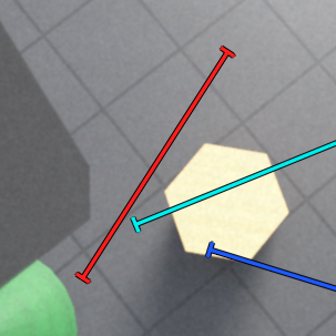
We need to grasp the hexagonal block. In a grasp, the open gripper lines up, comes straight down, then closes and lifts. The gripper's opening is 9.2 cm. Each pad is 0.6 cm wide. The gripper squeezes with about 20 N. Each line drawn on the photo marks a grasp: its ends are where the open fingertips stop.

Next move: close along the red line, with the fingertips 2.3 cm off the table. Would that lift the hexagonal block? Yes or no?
No
